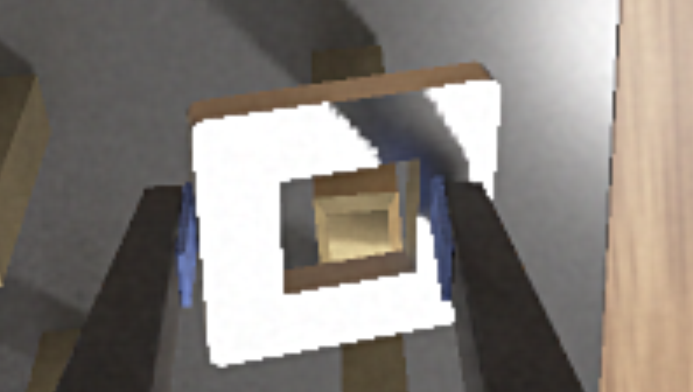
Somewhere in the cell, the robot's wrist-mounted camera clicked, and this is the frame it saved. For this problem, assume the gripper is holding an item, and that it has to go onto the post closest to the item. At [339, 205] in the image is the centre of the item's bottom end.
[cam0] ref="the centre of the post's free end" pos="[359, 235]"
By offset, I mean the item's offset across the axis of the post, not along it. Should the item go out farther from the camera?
Yes

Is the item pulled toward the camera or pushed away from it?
pulled

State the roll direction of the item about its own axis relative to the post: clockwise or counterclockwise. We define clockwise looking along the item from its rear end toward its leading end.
Clockwise

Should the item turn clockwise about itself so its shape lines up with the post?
No

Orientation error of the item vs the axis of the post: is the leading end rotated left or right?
Left

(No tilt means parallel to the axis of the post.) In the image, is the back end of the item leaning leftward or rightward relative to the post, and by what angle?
Rightward, 14°

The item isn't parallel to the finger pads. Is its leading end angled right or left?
Left

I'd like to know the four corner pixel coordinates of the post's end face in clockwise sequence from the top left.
[326, 214], [387, 209], [391, 257], [331, 261]

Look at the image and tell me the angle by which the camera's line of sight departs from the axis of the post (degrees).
39°

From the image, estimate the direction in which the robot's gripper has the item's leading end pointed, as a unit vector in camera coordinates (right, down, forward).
[-0.24, -0.49, 0.84]

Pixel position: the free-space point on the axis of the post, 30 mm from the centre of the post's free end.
[367, 365]

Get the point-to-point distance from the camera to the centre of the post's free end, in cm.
20.0 cm

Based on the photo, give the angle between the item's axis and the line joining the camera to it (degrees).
39°

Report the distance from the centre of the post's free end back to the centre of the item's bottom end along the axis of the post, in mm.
11.1 mm

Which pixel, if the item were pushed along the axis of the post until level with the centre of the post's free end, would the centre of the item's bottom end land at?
[338, 163]

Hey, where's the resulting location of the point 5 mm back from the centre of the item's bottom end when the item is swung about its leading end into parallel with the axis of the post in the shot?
[340, 226]
